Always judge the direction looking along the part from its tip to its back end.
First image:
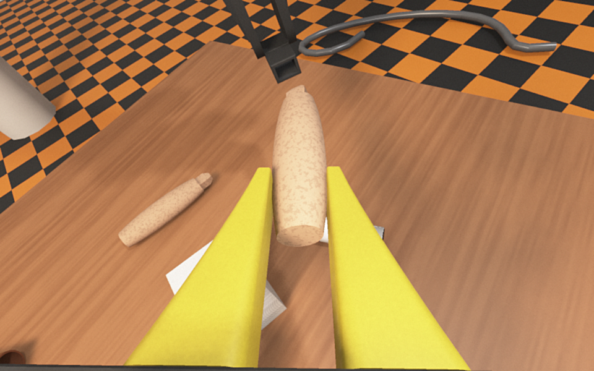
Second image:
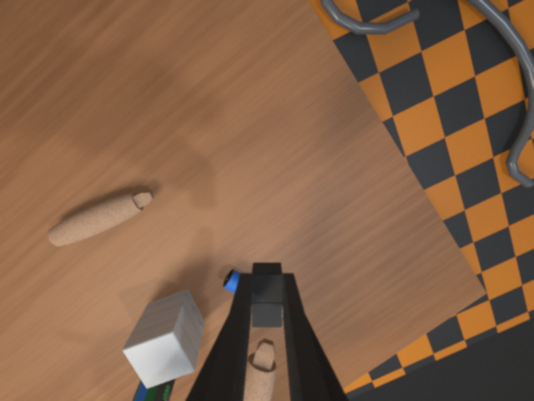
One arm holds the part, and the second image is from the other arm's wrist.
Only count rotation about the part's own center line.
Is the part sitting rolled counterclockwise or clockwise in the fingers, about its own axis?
Clockwise

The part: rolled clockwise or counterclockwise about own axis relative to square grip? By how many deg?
Clockwise, 23 degrees
